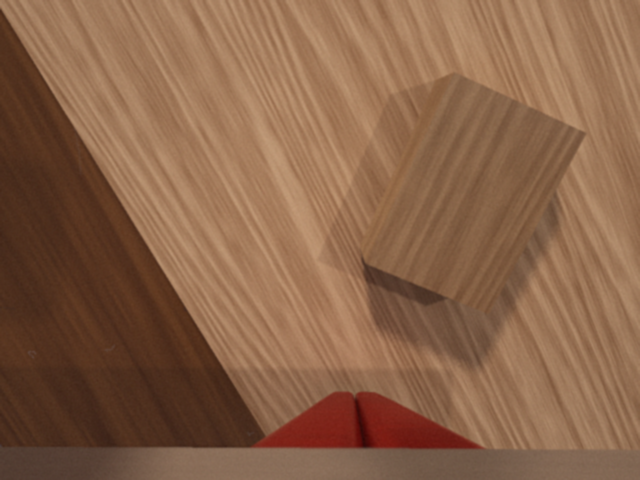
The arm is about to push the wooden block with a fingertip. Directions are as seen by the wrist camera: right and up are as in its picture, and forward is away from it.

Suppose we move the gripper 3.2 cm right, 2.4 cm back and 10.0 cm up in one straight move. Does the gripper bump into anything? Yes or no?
Yes
